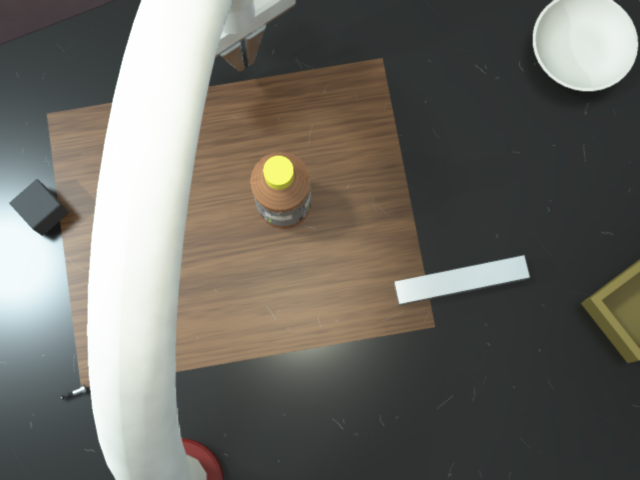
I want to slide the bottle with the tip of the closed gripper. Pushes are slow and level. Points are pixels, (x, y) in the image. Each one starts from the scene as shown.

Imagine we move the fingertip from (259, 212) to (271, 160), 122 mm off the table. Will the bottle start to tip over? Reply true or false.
true

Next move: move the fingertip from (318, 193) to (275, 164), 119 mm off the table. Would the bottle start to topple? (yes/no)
yes
